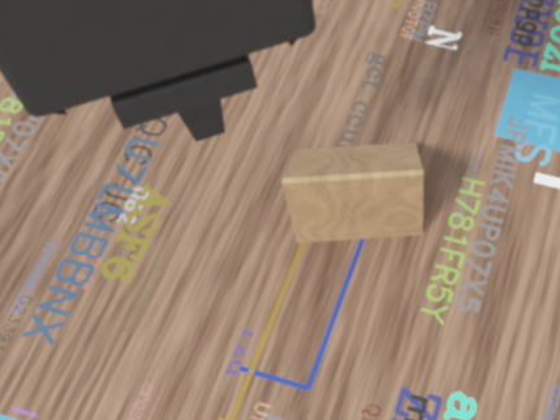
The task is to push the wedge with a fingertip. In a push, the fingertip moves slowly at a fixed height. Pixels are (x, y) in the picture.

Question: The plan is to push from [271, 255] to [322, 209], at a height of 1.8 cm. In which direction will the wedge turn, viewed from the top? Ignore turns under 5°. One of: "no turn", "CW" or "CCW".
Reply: CW
